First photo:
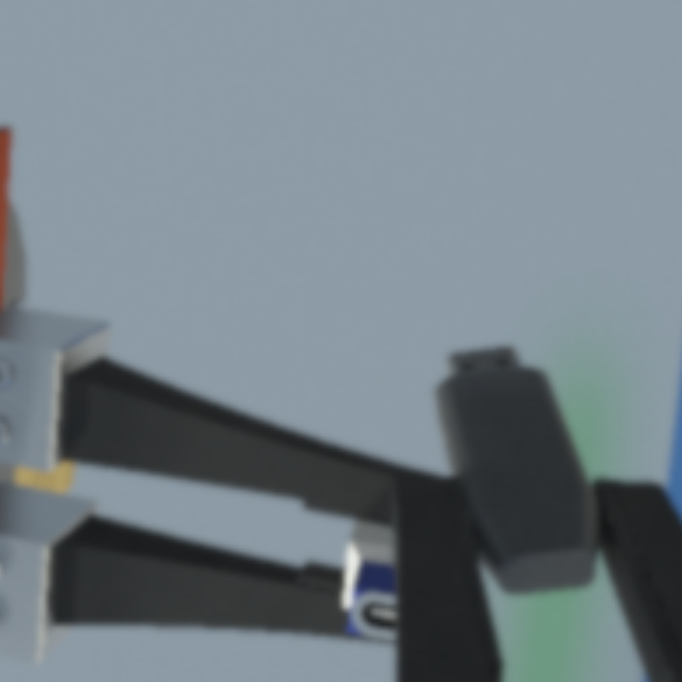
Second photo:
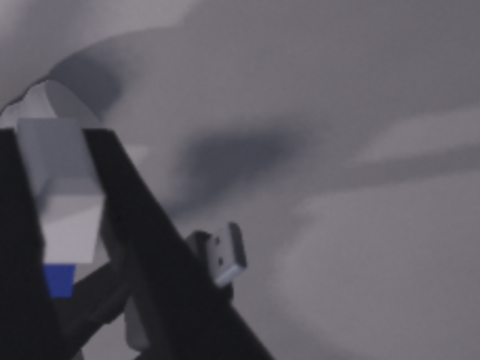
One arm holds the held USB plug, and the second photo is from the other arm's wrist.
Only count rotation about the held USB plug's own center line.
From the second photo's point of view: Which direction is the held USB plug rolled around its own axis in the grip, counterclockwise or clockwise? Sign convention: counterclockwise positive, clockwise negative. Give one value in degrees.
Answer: -9
